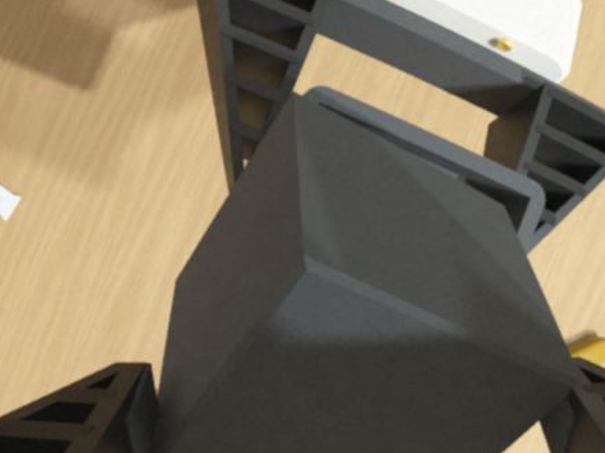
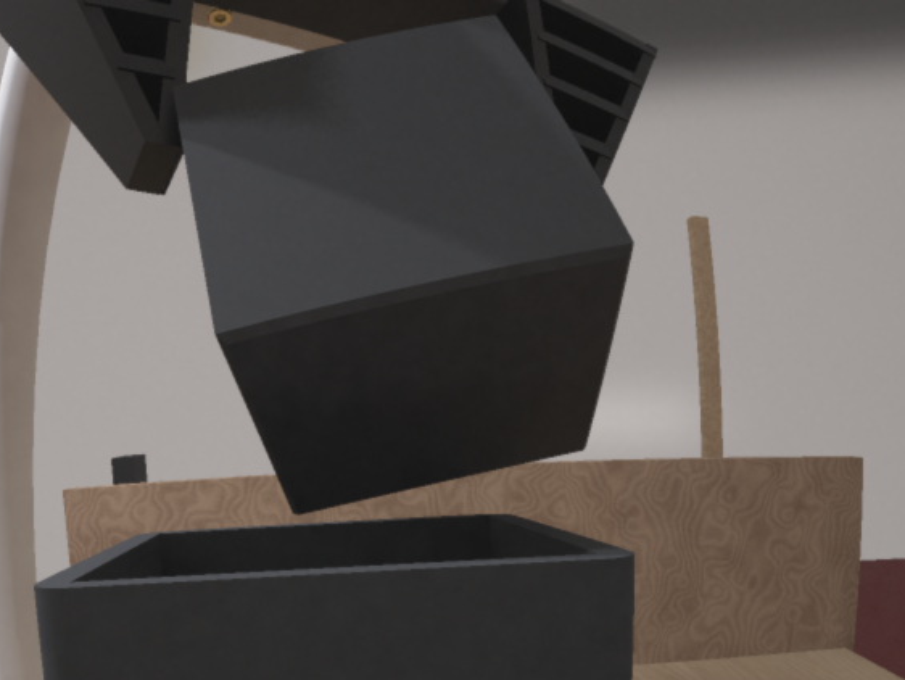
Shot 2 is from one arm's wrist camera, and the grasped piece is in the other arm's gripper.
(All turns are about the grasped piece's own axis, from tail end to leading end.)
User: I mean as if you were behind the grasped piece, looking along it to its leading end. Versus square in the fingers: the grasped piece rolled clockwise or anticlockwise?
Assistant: clockwise
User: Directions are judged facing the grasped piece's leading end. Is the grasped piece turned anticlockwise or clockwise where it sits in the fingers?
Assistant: anticlockwise
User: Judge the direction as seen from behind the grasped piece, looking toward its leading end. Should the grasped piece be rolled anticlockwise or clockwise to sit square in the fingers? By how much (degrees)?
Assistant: anticlockwise, 33 degrees
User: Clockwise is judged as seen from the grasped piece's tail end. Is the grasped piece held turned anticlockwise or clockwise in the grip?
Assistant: clockwise
